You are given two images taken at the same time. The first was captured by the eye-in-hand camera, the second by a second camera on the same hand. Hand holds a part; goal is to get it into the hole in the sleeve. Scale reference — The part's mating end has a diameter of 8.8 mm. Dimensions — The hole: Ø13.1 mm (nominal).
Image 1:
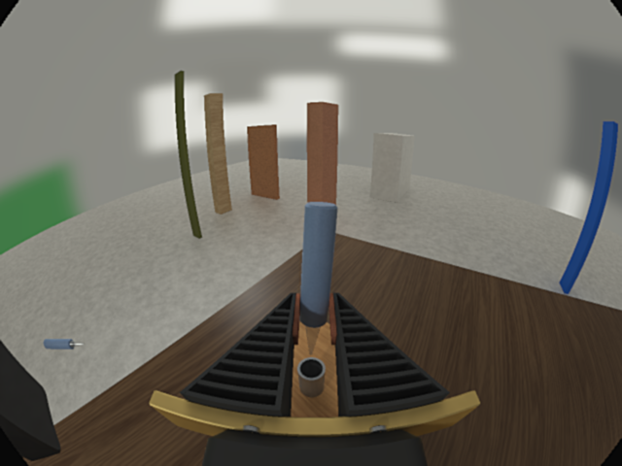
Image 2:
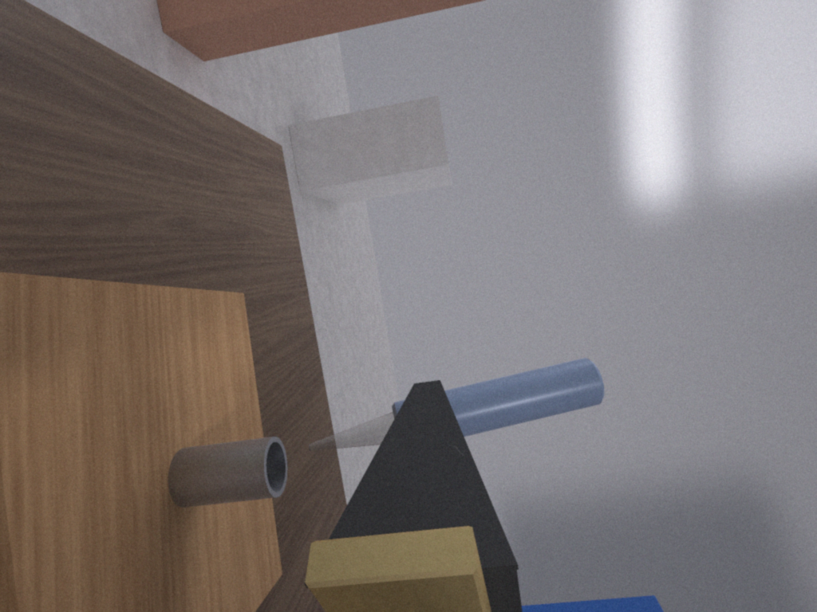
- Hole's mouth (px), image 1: [311, 368]
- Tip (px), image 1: [310, 354]
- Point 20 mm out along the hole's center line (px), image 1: [311, 349]
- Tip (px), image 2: [309, 447]
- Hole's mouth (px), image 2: [276, 466]
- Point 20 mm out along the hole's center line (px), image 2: [347, 458]
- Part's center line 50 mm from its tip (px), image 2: [483, 406]
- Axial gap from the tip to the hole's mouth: 8.7 mm
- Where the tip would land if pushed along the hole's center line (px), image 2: [279, 451]
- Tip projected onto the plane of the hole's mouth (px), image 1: [310, 361]
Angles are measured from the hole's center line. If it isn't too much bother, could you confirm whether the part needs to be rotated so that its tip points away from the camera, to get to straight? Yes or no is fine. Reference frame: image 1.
Yes
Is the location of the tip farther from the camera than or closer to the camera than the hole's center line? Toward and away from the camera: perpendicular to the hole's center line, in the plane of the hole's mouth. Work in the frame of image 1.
Farther
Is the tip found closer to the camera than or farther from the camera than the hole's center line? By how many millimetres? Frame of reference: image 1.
Farther, 4.7 mm
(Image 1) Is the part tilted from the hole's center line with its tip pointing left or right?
Left
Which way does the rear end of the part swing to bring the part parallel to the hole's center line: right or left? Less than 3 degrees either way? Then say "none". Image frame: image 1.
Left
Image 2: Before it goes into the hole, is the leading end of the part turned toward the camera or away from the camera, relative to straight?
toward
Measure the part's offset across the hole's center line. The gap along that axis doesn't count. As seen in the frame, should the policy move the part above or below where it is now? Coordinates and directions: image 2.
Below
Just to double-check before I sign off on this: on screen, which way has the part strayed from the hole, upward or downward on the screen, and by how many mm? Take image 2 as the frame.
Upward, 3.9 mm
